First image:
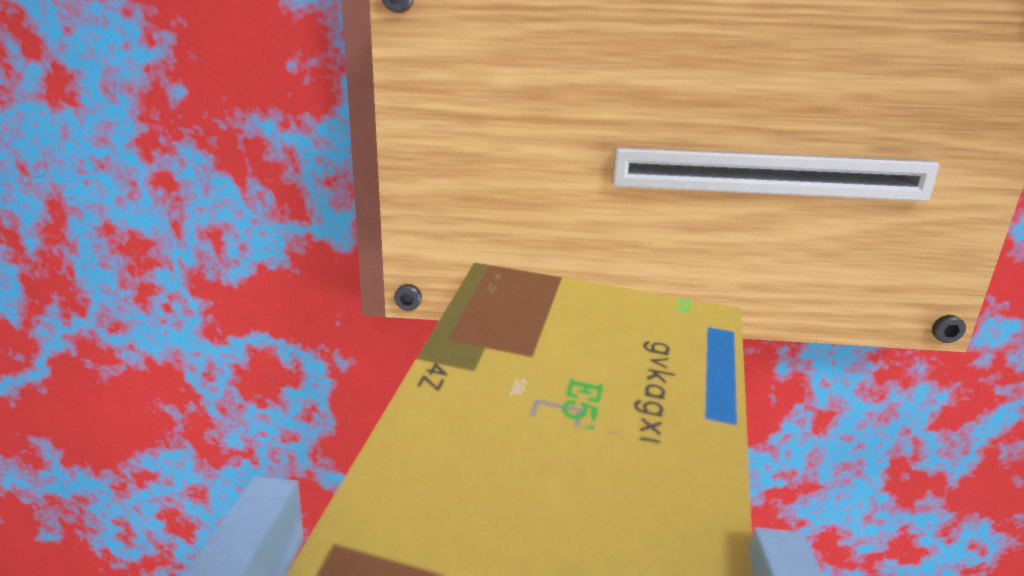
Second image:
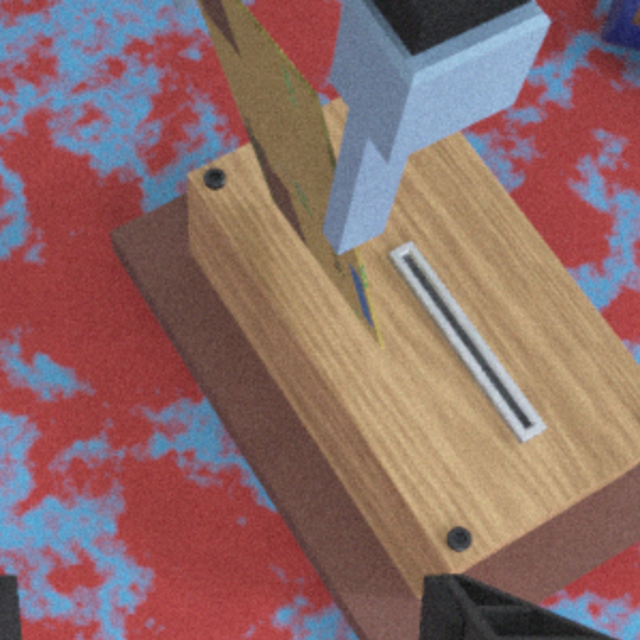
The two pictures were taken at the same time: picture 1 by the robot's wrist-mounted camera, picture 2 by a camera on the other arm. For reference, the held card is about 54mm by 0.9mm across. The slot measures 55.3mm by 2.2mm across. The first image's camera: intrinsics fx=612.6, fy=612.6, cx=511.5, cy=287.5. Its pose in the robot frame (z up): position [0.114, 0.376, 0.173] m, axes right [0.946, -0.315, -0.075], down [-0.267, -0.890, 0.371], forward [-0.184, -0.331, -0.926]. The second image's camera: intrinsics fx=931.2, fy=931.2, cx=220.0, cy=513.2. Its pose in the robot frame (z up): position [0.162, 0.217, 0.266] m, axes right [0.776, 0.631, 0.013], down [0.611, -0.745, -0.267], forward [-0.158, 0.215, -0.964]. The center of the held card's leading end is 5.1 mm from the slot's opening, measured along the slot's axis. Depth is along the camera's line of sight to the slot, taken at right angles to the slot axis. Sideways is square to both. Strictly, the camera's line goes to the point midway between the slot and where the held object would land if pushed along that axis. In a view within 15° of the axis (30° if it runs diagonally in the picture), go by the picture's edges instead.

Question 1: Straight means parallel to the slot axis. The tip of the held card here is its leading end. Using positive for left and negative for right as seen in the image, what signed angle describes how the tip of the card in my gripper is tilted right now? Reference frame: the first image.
-11°

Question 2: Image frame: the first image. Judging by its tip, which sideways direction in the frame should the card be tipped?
Left

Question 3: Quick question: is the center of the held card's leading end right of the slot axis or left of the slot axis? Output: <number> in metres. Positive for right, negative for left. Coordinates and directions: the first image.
-0.0319

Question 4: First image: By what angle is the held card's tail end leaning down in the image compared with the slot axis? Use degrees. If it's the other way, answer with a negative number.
+13

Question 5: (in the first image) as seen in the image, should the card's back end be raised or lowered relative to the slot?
it should be raised.

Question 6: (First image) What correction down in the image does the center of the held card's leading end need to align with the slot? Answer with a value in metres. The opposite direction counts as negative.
-0.0217

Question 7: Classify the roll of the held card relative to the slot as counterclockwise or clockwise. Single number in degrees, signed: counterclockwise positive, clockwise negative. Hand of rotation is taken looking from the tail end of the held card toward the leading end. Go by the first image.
-2
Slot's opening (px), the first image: (772, 175)
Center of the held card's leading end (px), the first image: (601, 285)
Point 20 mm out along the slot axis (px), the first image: (812, 200)
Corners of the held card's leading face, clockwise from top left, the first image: (480, 262), (733, 305), (732, 309), (480, 266)
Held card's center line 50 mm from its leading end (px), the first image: (546, 486)
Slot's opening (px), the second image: (465, 337)
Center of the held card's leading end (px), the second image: (326, 271)
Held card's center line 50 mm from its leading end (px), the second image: (282, 140)
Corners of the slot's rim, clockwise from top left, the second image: (402, 255), (409, 252), (532, 422), (525, 426)
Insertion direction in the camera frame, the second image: [-0.01, 0.27, 0.96]
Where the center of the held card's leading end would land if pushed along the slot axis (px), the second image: (324, 282)
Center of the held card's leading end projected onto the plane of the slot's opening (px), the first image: (600, 276)
